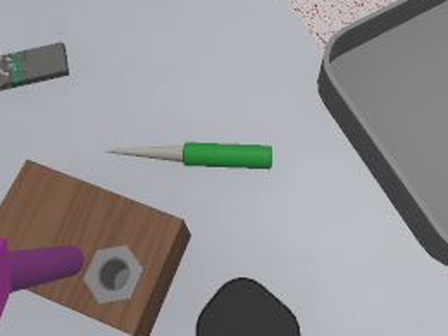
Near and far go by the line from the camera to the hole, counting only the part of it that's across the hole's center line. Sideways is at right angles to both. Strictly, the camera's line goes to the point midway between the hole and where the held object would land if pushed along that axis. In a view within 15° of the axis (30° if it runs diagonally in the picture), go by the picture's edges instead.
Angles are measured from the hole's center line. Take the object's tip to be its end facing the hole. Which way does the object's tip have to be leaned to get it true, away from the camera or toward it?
Toward

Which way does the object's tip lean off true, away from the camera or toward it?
Away

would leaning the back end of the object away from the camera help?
yes

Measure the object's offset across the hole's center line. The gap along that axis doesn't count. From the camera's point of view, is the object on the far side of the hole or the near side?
The far side

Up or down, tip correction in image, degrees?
Down 10.2°
